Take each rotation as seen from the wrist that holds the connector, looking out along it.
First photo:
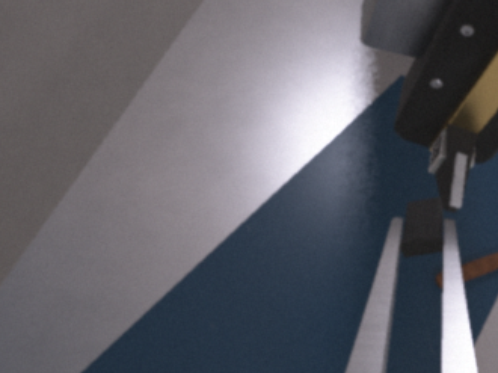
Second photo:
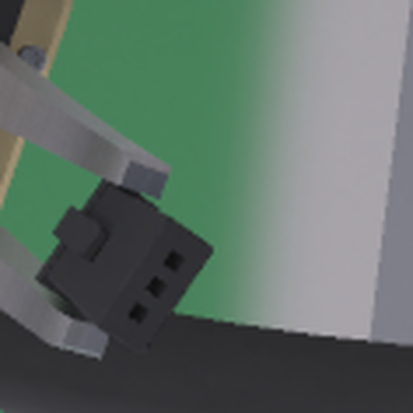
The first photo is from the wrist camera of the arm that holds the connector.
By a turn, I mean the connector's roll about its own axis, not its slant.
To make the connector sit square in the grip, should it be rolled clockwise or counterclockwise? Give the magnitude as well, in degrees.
clockwise, 14.8°
